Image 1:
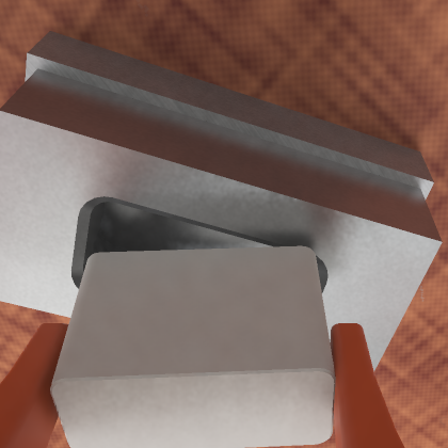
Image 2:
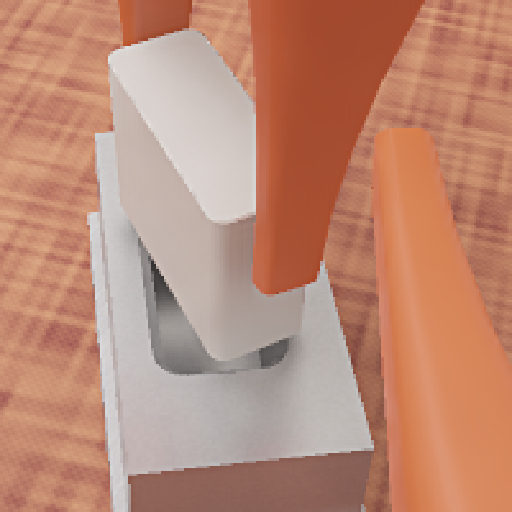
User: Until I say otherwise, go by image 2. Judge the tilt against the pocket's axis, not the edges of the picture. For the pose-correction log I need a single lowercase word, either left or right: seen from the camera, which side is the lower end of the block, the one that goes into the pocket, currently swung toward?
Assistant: right

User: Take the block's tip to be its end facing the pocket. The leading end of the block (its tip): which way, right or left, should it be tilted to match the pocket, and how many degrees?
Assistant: Left, 2°

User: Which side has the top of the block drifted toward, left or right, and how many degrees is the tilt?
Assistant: Left, 2°

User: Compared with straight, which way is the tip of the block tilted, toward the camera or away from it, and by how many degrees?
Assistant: Away from the camera, 4°

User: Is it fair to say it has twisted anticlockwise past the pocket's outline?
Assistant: Yes

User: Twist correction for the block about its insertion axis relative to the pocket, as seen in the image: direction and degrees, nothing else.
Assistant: clockwise 18°

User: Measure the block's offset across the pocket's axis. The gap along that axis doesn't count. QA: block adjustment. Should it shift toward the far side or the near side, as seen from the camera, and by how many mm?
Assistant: Far side, 1.2 mm

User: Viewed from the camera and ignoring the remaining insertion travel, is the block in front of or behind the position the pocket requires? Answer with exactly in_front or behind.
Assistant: in_front
